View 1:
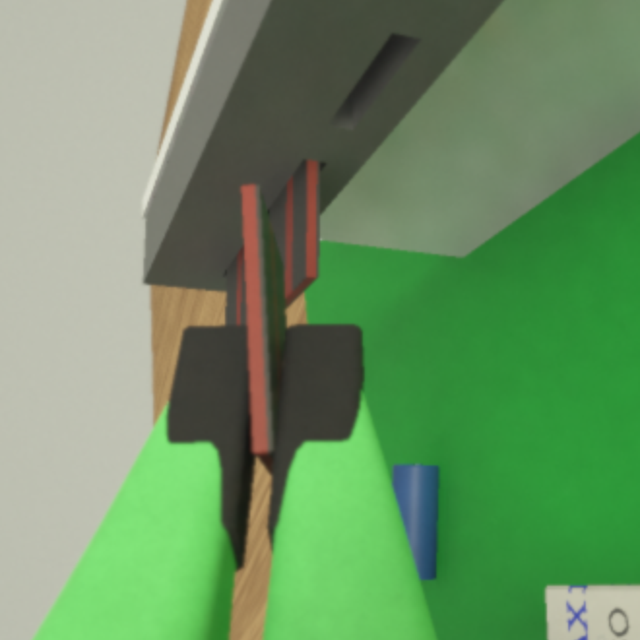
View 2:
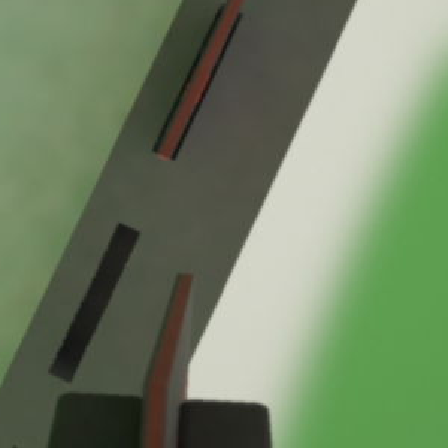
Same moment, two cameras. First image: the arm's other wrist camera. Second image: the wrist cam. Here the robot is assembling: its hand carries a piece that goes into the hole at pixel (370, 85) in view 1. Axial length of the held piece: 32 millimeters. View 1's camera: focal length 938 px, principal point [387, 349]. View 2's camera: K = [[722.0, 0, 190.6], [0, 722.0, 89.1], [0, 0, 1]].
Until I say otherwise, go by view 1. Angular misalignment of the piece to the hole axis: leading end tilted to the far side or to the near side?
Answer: far side

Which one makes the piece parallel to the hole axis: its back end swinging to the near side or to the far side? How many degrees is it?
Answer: far side, 4.7°

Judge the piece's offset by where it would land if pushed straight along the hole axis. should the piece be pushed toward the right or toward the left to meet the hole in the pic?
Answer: toward the right

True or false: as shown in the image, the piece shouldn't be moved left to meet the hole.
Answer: True

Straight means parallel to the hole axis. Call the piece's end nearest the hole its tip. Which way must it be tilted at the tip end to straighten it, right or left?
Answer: right

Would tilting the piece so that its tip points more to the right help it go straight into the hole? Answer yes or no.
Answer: yes

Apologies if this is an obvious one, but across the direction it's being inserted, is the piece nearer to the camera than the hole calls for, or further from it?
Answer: nearer

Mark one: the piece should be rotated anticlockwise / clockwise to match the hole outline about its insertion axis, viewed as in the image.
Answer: clockwise

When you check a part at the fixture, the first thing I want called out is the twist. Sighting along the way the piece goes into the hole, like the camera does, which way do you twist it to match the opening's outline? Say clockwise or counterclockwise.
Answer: clockwise
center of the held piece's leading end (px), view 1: [264, 228]
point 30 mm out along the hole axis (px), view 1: [372, 297]
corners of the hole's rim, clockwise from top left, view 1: [391, 32], [421, 39], [352, 129], [327, 125]
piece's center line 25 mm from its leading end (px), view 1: [274, 416]
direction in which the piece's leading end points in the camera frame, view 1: [-0.09, -0.95, 0.31]
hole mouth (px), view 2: [94, 302]
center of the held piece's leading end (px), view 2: [180, 365]
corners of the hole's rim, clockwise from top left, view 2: [118, 221], [141, 232], [70, 383], [47, 372]
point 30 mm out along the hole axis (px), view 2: [62, 370]
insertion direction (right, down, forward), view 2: [-0.01, 0.03, 1.00]
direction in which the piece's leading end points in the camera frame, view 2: [0.07, -0.04, 1.00]
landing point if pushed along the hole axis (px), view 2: [181, 319]
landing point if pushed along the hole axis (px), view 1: [267, 80]

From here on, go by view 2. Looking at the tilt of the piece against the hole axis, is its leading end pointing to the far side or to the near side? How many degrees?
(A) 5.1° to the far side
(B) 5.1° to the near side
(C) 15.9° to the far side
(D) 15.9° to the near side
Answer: B

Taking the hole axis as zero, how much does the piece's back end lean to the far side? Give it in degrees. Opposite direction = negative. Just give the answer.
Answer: 5.1
